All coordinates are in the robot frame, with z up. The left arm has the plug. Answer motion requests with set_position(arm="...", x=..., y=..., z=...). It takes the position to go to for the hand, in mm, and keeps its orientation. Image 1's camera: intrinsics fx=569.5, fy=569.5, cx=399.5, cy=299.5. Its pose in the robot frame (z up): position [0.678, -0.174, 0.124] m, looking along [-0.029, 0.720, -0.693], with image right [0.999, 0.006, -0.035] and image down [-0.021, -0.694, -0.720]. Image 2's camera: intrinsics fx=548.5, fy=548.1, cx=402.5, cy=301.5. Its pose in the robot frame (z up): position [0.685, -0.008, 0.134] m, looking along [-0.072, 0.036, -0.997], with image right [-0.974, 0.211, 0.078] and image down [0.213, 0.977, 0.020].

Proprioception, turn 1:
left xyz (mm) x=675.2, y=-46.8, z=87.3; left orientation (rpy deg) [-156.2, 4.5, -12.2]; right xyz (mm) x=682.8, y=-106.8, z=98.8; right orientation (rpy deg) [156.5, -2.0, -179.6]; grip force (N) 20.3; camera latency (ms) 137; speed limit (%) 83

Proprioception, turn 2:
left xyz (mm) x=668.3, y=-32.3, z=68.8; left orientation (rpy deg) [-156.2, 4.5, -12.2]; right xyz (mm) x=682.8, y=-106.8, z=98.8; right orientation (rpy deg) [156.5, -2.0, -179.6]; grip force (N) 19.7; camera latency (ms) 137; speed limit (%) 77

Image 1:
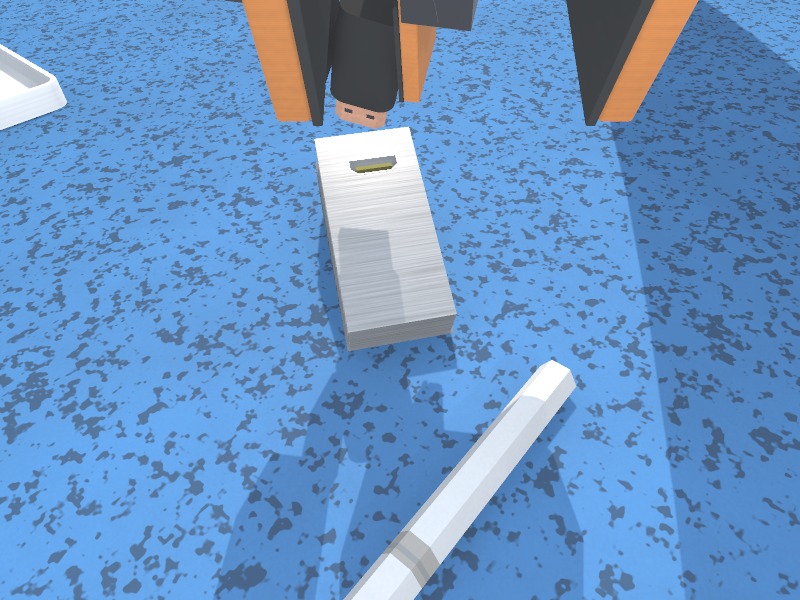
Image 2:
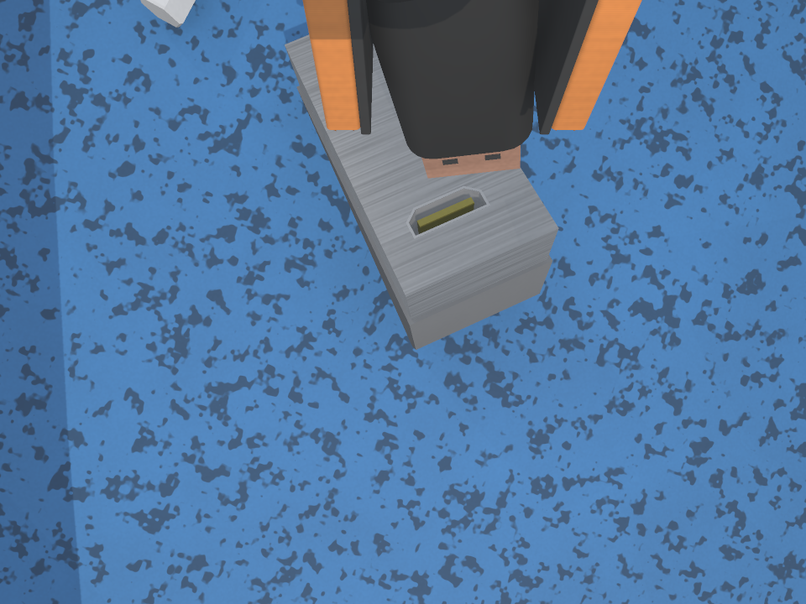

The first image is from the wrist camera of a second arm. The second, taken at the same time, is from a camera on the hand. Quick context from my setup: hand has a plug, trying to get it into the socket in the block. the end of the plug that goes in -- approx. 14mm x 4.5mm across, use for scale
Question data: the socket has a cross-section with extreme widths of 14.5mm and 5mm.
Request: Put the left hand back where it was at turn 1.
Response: set_position(arm="left", x=675.2, y=-46.8, z=87.3)
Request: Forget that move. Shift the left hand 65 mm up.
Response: set_position(arm="left", x=668.3, y=-32.3, z=133.8)
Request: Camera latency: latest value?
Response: 137 ms
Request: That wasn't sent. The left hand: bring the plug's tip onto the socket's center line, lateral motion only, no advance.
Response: set_position(arm="left", x=672.2, y=-34.6, z=67.5)
